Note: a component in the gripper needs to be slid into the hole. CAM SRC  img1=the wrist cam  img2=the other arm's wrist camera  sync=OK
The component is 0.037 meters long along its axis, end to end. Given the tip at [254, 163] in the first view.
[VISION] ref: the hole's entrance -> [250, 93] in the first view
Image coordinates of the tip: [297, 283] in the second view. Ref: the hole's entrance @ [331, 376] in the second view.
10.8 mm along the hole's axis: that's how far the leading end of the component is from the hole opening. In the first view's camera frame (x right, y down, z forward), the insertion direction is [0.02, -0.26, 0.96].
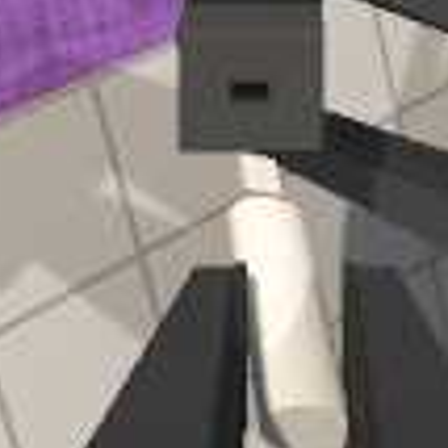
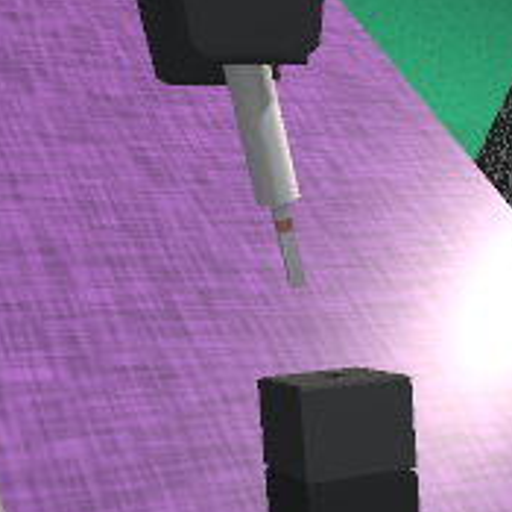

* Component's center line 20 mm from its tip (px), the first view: [279, 290]
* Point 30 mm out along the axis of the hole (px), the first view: [240, 205]
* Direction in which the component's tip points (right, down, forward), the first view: [-0.11, -0.46, 0.88]
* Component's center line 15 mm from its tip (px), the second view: [266, 150]
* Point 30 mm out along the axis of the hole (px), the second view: [311, 109]
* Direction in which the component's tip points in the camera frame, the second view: [0.21, 0.93, 0.31]
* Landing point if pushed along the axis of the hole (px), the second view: [304, 379]
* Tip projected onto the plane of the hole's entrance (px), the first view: [257, 125]
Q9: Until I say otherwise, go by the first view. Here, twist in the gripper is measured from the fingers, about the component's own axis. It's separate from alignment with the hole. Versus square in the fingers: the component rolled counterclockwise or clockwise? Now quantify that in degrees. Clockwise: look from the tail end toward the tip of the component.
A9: Hard to tell from this view: probably between 22° clockwise and 7° counterclockwise. I'd look again from closer, or from another side.
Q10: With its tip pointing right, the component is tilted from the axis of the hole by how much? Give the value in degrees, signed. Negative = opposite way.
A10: -8
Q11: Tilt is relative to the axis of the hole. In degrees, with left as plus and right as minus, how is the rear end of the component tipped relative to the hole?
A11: -8°
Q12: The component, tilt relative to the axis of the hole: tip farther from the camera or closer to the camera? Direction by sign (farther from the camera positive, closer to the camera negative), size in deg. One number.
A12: -11
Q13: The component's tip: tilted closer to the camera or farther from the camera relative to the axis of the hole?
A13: Closer
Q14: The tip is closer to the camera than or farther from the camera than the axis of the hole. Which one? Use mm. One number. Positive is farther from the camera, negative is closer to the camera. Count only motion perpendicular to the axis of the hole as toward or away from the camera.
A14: +3.4
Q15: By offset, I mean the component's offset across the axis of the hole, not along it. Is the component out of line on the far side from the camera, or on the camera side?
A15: On the far side from the camera, 3.4 mm.
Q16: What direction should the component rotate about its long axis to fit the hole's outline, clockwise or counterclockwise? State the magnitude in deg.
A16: Can't tell exactly from this view: somewhere between 4° clockwise and 25° counterclockwise. I'd look again from closer, or from another side.
